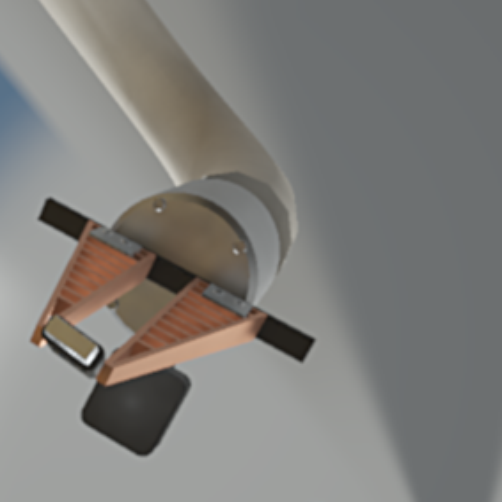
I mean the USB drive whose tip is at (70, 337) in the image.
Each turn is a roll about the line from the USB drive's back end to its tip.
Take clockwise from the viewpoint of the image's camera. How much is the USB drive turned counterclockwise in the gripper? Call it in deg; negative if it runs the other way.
-6

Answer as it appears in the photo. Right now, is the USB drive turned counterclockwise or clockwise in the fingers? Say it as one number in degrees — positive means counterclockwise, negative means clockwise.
-6

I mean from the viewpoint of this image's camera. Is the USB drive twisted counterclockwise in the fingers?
no
